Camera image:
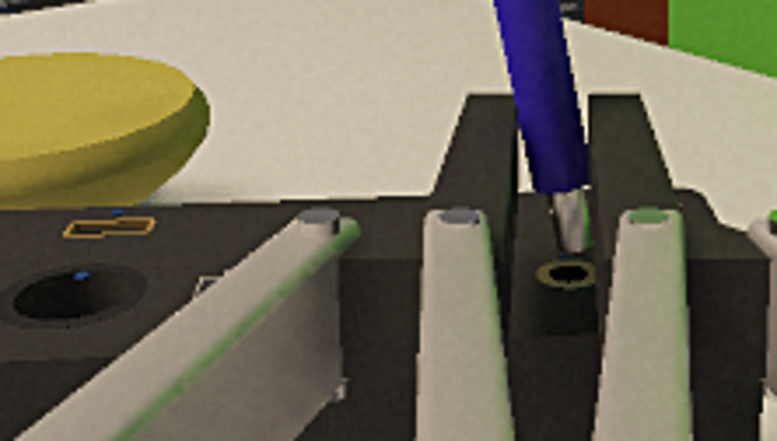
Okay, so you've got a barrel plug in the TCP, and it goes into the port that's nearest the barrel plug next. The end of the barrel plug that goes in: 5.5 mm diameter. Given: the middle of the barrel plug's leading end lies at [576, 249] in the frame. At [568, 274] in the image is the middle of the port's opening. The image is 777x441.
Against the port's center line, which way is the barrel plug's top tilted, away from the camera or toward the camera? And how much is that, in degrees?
0°

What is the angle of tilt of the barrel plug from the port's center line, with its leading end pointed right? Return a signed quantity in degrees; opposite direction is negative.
11

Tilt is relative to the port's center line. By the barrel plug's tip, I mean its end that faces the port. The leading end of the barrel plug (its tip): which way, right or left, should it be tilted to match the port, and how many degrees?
Left, 11°
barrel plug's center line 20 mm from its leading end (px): [551, 124]
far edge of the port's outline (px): [568, 265]
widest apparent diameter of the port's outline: 40 px
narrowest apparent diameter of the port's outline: 17 px
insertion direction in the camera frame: [0.00, 0.97, 0.24]
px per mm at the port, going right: 6.6
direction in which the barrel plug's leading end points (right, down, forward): [0.19, 0.95, 0.23]
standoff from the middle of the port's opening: 5.0 mm
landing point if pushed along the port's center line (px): [576, 280]
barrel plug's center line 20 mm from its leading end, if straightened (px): [577, 122]
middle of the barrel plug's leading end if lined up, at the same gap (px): [568, 243]
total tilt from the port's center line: 11°
